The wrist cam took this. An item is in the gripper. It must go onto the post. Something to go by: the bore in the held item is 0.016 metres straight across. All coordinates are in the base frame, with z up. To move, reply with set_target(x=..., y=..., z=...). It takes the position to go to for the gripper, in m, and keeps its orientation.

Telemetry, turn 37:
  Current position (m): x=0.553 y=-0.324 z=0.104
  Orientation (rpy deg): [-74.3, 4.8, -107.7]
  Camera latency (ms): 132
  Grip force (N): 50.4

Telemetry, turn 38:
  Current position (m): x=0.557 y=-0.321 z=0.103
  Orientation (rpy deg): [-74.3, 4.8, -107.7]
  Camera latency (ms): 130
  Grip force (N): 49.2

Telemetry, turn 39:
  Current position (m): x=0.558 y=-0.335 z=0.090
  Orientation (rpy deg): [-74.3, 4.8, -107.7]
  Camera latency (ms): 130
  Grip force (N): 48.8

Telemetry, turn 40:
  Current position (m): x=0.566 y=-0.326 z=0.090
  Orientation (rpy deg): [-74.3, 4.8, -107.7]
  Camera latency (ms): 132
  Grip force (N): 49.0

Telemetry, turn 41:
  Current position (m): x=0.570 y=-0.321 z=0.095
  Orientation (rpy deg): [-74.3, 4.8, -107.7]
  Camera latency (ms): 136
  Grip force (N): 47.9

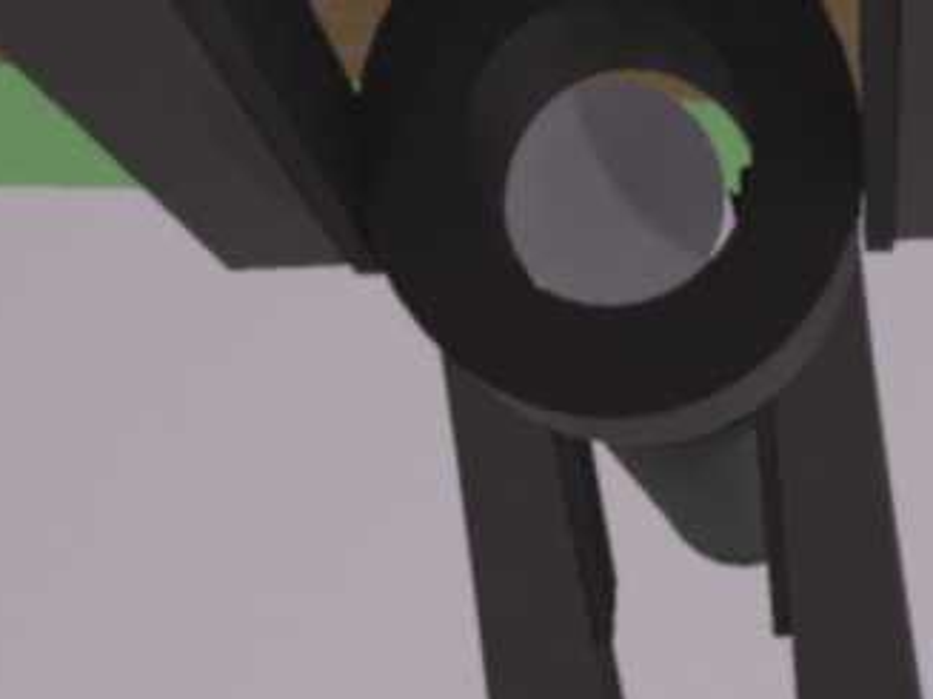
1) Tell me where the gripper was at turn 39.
x=0.558 y=-0.335 z=0.090
